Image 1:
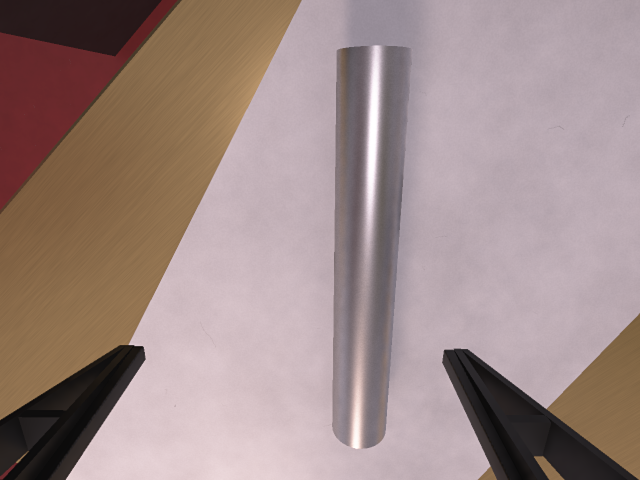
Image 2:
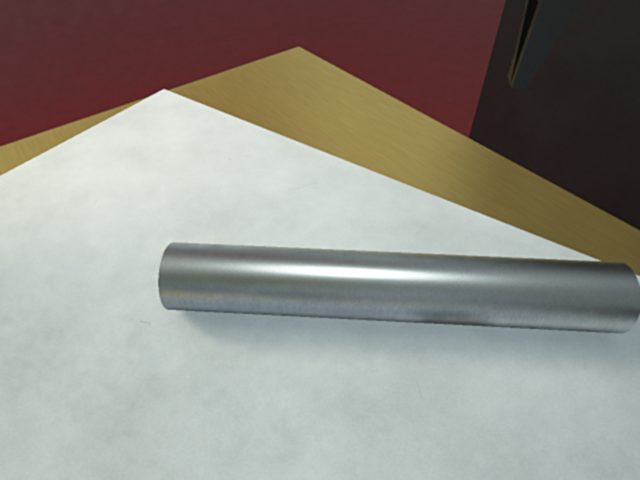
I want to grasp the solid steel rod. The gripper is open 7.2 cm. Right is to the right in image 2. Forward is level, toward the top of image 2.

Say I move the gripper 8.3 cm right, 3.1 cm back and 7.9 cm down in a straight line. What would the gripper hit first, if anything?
Nothing
